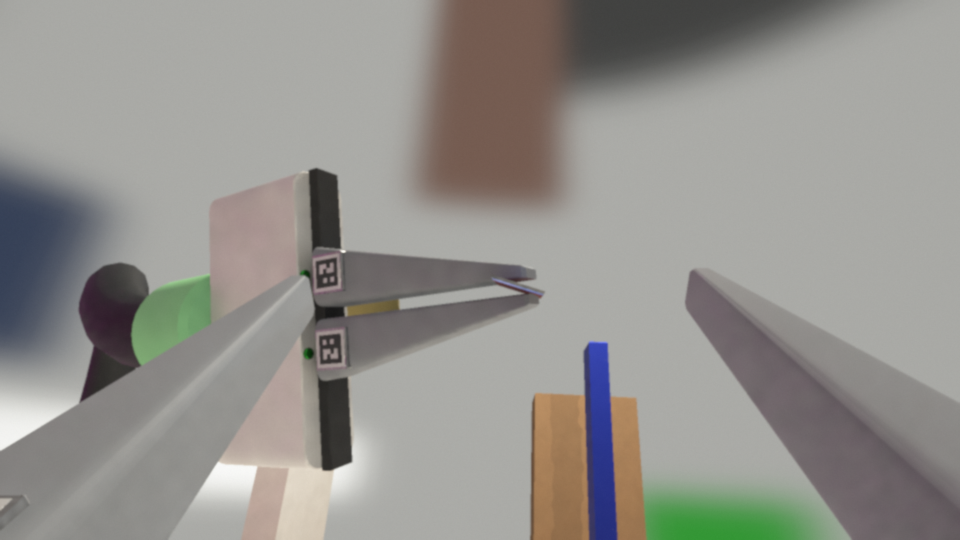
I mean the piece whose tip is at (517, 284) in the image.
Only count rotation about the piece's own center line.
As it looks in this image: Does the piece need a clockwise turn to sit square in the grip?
no
